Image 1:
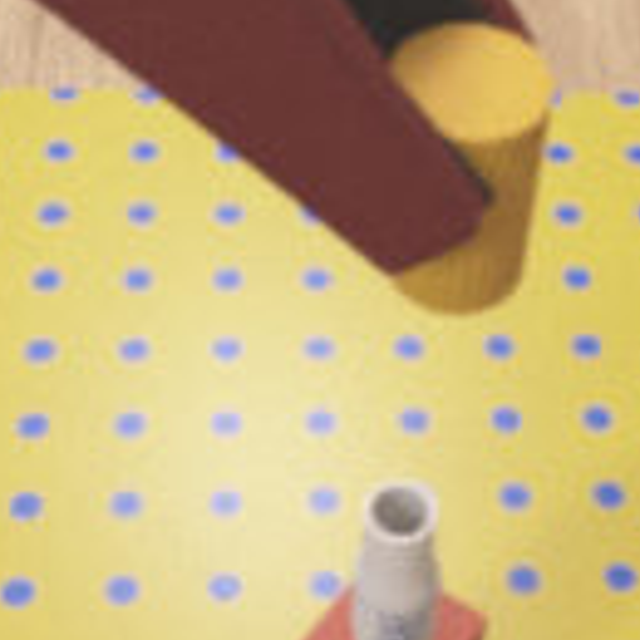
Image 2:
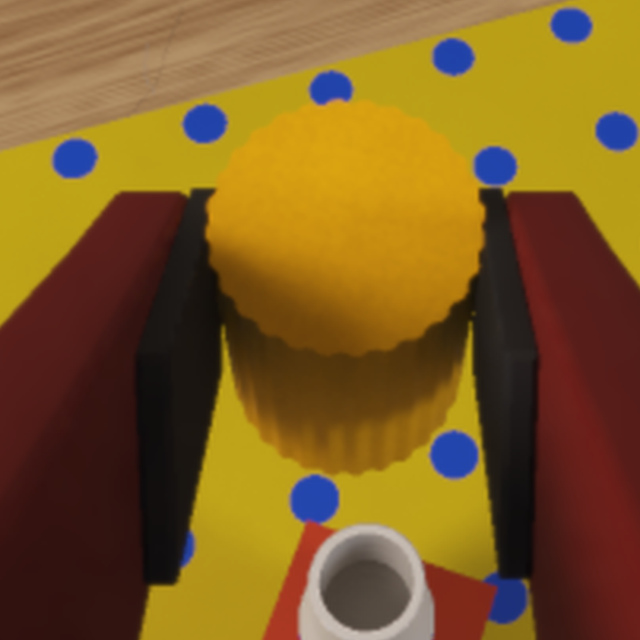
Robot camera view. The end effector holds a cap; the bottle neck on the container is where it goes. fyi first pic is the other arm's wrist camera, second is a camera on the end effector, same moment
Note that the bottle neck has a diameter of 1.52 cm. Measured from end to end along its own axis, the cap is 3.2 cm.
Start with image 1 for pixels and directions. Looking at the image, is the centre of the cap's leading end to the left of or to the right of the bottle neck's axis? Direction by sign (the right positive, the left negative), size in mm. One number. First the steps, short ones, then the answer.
Bottom at (453, 261), bottle neck at (400, 510)
Gap along the axis ≈ 68.1 mm
Pushed straight on, it lands at (429, 510)
Its miss has a component of 28.8 px to the right
Scale that way ≈ 4.95 px/mm
Offset = 28.8 / 4.95 = 5.8 mm
Final answer: 5.8
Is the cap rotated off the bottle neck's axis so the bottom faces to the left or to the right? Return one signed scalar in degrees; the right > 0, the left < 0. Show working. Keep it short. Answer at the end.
Bottom at (453, 261)
30 mm back along its center line: (470, 91)
If it were straight, that would be at (470, 90)
The difference has a component of 0.0 px to the right
At about 7.69 px/mm, that's 0.0 / 7.69 = 0.0 mm
Its upper end leans asin(0.0 / 30) = 0° that way
Final answer: 0
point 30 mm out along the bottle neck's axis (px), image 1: (406, 418)
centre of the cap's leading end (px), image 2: (348, 362)
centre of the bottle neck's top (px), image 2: (366, 581)
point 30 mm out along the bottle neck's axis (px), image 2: (366, 523)
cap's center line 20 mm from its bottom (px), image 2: (347, 280)
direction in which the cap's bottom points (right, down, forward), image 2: [-0.06, 0.50, 0.87]
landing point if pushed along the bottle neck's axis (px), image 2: (353, 538)
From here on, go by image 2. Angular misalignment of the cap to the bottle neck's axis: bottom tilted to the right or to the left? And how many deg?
0 degrees
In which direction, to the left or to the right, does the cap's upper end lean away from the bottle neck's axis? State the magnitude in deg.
0 degrees
